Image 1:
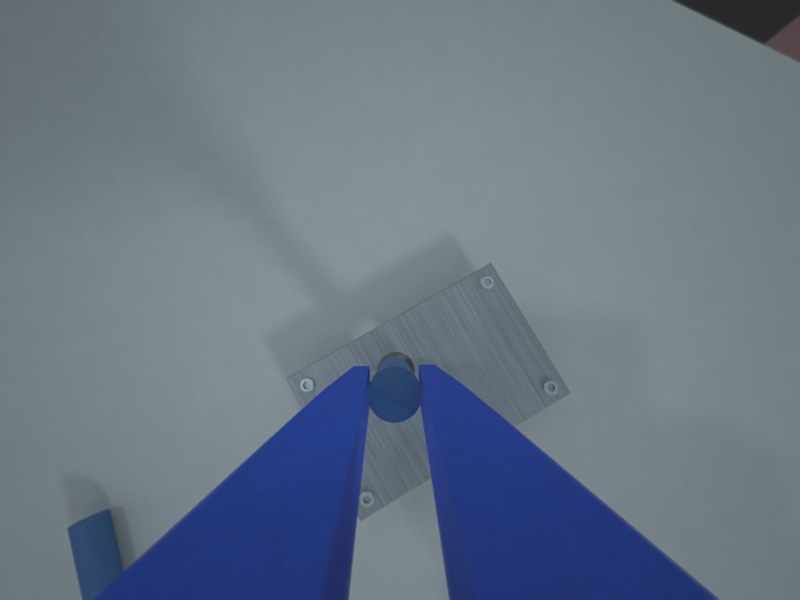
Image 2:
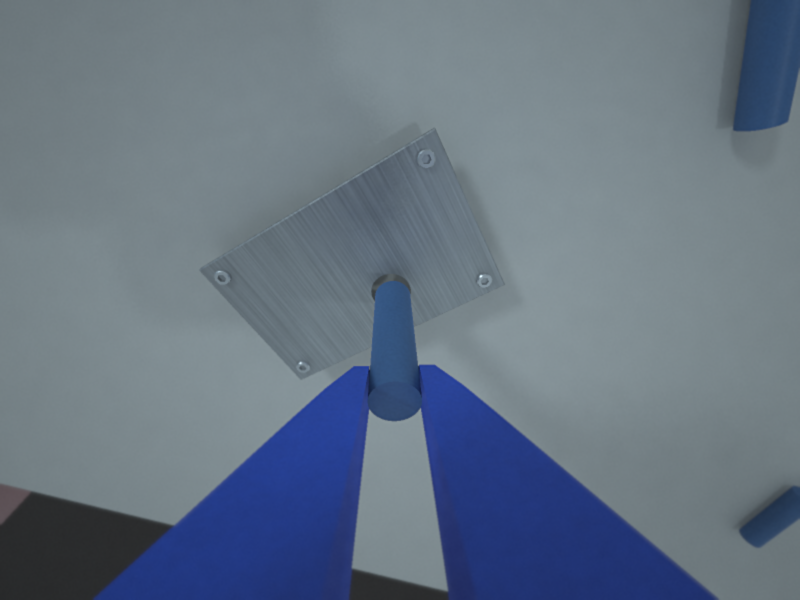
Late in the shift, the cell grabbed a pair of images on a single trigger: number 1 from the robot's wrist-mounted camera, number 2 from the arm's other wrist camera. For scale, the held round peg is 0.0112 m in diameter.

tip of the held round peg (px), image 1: (394, 374)
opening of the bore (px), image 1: (395, 371)
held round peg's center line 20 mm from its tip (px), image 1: (394, 380)
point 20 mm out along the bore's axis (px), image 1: (396, 376)
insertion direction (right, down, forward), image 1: [-0.02, 0.12, 0.99]
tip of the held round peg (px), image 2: (392, 296)
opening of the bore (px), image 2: (391, 291)
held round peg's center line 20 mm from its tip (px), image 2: (393, 332)
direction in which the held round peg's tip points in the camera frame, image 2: [-0.03, -0.49, 0.87]
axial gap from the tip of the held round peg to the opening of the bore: 4.6 mm
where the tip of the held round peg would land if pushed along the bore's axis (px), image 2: (392, 289)
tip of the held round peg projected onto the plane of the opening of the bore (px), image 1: (394, 373)
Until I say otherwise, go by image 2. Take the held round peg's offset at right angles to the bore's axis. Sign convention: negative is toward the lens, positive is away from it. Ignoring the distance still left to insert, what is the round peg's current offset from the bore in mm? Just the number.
-0.7
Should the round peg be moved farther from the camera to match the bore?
Yes
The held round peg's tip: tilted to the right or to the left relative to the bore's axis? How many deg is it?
0°
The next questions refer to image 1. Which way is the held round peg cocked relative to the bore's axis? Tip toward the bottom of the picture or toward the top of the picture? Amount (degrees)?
0°
